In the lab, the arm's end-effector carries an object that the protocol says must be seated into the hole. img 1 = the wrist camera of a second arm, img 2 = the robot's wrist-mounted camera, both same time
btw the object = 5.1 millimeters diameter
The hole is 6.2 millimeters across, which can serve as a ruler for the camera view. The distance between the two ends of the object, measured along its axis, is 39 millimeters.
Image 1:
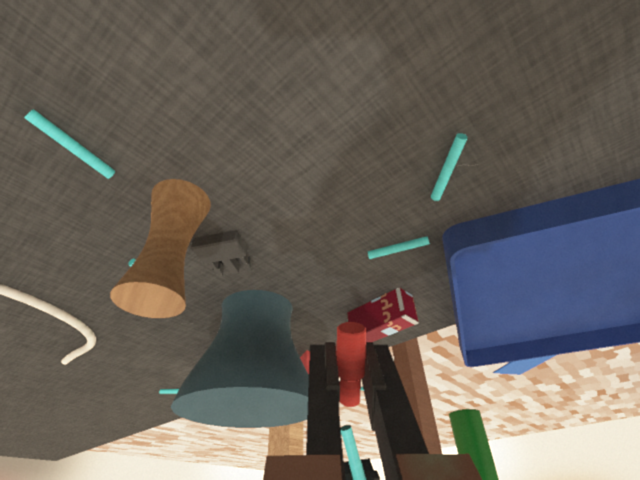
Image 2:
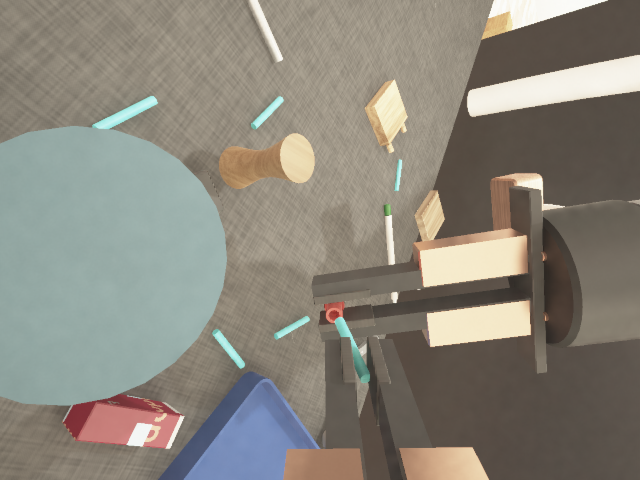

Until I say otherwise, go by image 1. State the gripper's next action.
Tilt the object's rear end 17° left and 13° away from the camera, pivoting on its tip. Shift the object 1 mm right and 3 mm away from the camera. Then push it straight in.
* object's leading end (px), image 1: [345, 427]
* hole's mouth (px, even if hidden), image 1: [349, 400]
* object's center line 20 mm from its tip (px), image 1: [358, 473]
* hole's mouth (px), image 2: [334, 315]
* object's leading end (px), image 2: [339, 321]
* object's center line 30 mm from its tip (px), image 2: [358, 363]
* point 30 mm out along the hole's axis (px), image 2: [334, 343]
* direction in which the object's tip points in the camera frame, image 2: [-0.25, -0.43, 0.87]
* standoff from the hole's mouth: 11 mm
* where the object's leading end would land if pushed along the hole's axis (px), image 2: [338, 311]
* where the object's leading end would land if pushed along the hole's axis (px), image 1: [346, 404]

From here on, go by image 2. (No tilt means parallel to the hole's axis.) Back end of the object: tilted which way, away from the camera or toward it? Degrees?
Away from the camera, 14°

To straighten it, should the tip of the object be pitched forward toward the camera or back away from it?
The tip should be pitched back away from the camera.
